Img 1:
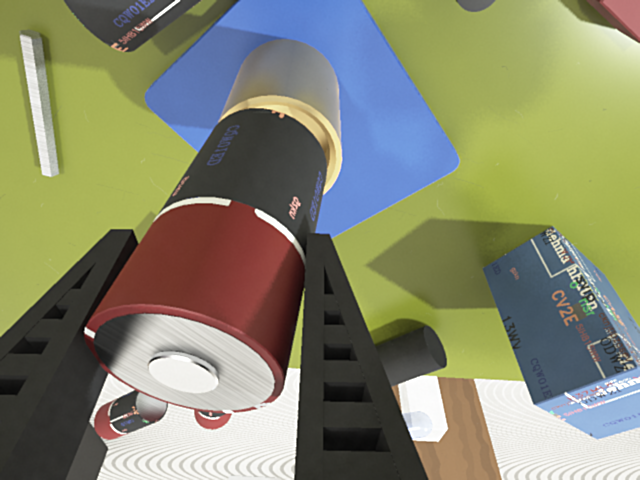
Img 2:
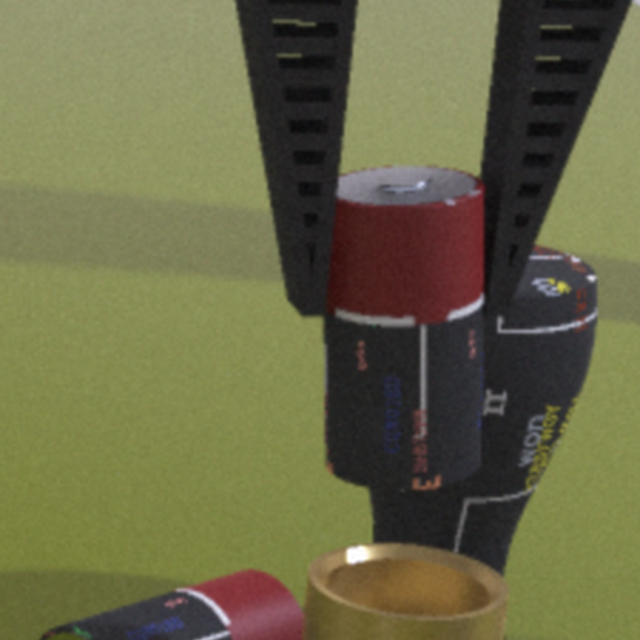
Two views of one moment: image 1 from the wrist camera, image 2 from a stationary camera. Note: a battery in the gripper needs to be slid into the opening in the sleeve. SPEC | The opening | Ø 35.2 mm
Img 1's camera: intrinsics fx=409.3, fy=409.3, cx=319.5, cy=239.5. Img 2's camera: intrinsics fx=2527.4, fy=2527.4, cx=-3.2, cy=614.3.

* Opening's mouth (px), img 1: [277, 158]
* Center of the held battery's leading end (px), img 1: [267, 164]
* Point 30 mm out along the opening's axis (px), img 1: [267, 216]
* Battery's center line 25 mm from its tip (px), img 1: [242, 225]
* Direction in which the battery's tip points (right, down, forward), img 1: [0.13, -0.68, 0.72]
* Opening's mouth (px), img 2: [408, 580]
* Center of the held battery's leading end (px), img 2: [402, 463]
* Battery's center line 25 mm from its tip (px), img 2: [402, 352]
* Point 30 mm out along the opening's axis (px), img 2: [423, 447]
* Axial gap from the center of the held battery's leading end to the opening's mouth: 22 mm
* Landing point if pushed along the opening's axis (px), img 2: [391, 559]
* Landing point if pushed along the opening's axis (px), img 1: [274, 125]
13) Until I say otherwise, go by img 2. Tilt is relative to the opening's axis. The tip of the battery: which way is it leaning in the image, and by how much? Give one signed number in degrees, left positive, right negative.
-6°
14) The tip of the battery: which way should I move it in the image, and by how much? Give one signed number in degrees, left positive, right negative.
6°
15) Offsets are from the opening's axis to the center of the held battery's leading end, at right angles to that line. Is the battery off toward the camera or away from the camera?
away from the camera
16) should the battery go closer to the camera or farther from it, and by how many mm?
closer to the camera, 11 mm
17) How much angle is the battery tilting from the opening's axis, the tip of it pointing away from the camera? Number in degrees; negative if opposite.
2
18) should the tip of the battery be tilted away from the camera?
no
